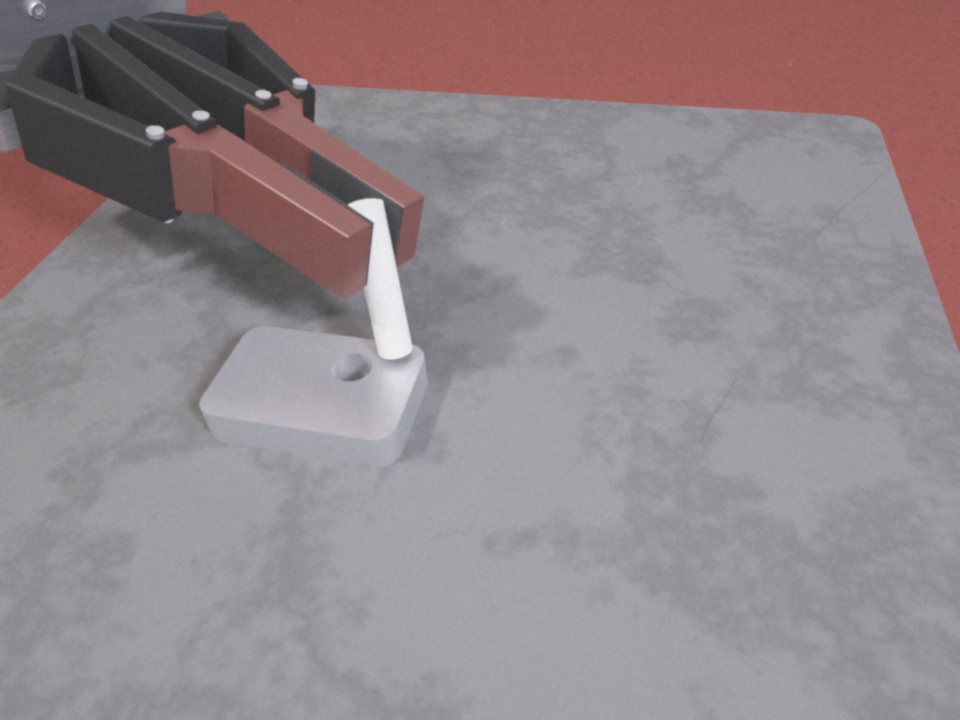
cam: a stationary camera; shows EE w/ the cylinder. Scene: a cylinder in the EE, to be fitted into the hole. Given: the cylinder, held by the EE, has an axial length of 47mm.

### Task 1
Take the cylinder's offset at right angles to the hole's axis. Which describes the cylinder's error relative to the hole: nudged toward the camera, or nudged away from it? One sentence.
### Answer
It's nudged away from the camera.

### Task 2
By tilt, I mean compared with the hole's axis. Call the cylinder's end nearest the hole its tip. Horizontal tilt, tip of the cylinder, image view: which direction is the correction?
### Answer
Left

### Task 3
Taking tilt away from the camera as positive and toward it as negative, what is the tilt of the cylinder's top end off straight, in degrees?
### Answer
+14.7°

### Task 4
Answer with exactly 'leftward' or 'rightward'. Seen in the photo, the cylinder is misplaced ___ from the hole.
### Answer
rightward

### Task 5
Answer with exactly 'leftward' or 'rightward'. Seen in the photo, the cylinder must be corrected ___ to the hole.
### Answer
leftward
